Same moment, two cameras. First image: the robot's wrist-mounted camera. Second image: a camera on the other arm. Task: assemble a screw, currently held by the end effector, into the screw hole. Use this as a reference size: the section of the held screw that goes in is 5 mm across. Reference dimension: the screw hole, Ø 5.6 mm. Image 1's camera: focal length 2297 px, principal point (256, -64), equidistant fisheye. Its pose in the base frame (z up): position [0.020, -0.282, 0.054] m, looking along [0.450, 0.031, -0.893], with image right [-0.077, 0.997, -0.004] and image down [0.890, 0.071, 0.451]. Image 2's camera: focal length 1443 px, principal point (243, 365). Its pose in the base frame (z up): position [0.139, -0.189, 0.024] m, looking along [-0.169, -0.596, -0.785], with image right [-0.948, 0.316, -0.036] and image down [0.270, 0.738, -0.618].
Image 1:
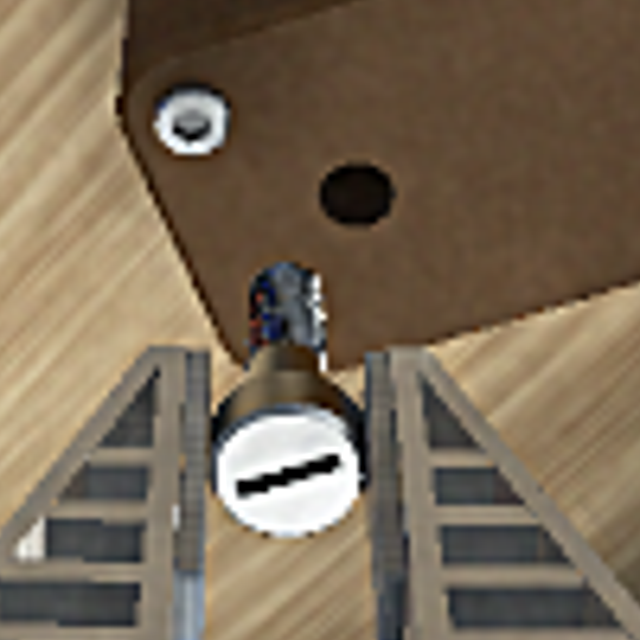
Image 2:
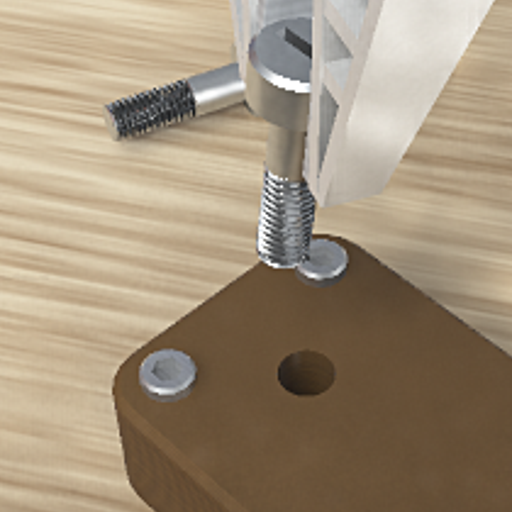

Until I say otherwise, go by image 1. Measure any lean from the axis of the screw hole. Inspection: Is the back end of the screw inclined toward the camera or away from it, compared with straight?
The back end is inclined 6.6° toward the camera.

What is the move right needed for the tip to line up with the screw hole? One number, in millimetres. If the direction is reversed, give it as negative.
5.2

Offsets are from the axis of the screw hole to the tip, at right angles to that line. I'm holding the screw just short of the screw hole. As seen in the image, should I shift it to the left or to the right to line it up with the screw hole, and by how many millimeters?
To the right, 5.2 mm

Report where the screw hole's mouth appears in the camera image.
(356, 195)

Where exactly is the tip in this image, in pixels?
(285, 292)

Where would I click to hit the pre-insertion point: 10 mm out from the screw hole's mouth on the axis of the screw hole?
(361, 275)

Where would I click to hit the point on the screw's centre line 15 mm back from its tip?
(287, 410)

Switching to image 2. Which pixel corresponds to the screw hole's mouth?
(306, 373)

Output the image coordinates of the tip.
(282, 251)

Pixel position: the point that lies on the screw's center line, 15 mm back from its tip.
(298, 122)

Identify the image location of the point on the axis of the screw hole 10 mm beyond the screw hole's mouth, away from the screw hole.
(306, 304)

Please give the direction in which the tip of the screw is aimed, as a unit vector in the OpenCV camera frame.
[-0.07, 0.65, 0.76]

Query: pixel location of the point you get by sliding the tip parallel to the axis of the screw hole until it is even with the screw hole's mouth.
(284, 334)

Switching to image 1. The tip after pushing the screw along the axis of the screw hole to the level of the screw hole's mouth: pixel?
(284, 195)

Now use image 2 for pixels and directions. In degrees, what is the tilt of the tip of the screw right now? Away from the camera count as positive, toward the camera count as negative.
-2.6°

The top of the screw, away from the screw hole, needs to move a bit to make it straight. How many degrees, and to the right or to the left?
6.1° to the left

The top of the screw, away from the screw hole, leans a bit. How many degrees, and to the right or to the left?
6.1° to the right
